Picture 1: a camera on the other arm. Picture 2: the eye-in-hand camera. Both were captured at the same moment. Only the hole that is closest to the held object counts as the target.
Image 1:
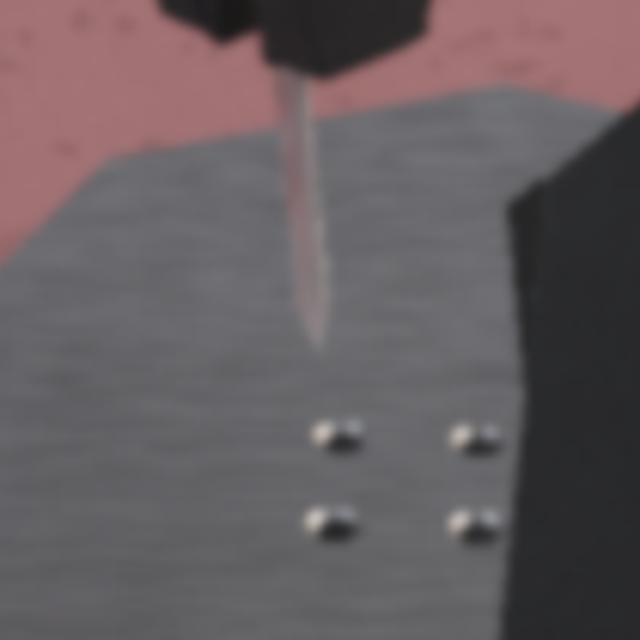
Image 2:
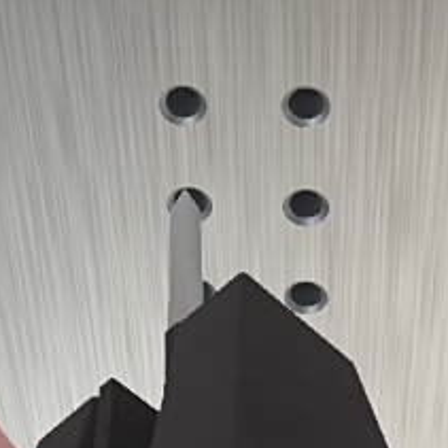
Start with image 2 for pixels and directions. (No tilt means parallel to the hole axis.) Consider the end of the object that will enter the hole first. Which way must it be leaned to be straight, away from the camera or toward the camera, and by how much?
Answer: Toward the camera, 6.5°
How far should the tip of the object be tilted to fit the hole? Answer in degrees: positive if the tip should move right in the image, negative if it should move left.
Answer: +5.4°
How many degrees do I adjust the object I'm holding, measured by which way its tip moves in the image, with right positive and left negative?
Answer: 5.4°
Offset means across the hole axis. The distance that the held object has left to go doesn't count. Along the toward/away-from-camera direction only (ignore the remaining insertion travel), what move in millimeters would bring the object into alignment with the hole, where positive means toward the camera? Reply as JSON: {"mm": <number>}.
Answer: {"mm": -2.1}
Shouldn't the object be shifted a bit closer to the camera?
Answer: No
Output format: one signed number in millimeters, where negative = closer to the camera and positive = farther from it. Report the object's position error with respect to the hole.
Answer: -2.1
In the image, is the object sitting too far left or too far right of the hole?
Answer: Right
